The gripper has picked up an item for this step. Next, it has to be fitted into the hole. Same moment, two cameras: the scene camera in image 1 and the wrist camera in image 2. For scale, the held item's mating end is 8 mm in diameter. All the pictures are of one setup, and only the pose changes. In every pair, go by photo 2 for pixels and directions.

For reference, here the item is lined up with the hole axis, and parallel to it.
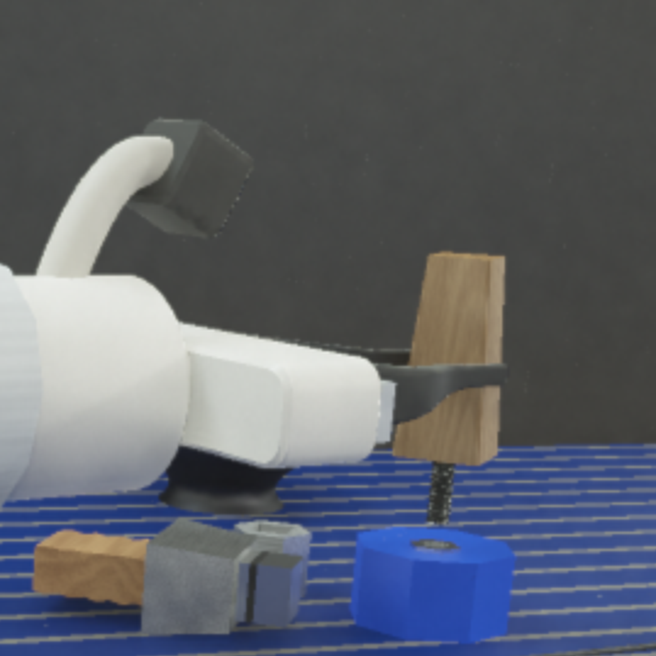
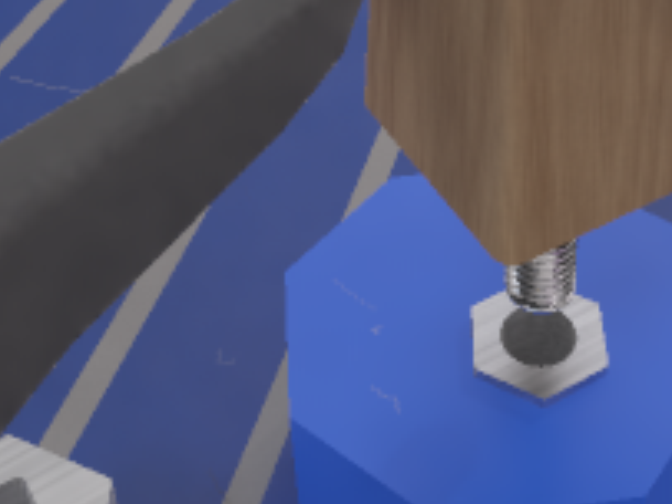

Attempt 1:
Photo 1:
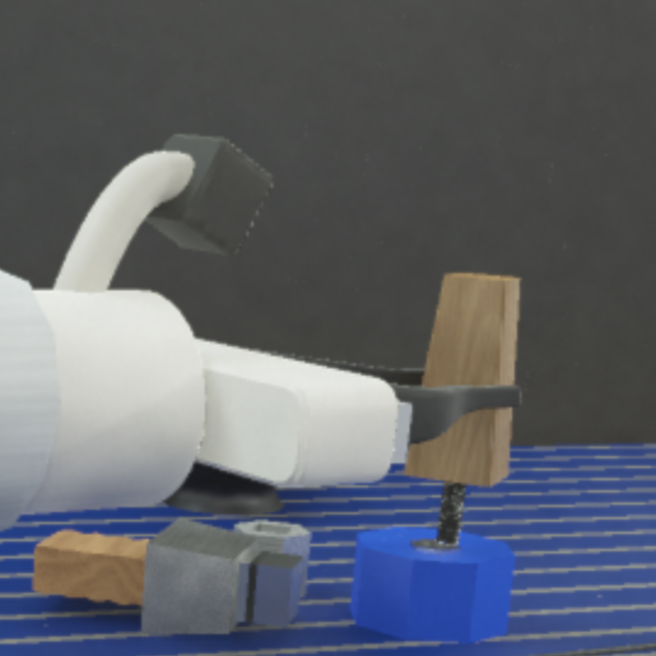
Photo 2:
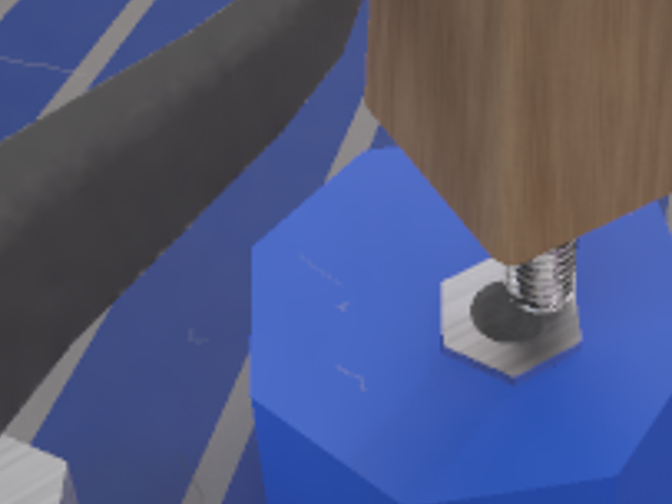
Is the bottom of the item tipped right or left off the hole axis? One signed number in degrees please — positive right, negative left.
-0.5

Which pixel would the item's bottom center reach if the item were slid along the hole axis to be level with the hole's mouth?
(539, 295)

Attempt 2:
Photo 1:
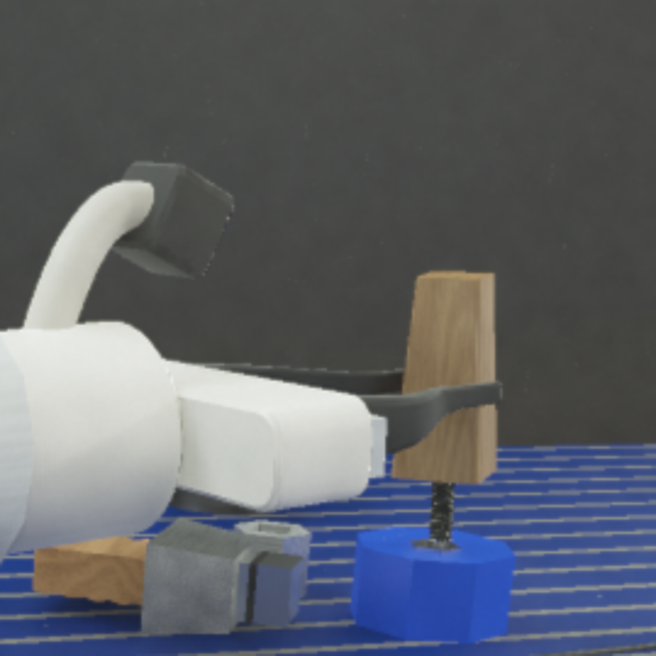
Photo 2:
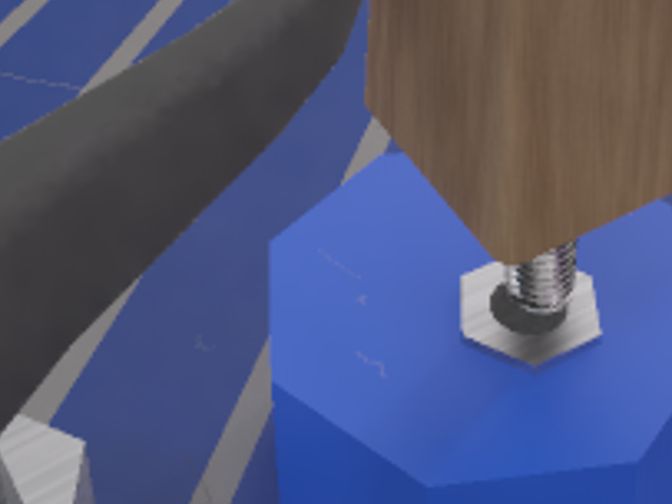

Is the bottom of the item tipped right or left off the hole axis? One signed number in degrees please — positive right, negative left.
+0.9

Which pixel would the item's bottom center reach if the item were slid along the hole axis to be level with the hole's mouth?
(539, 297)
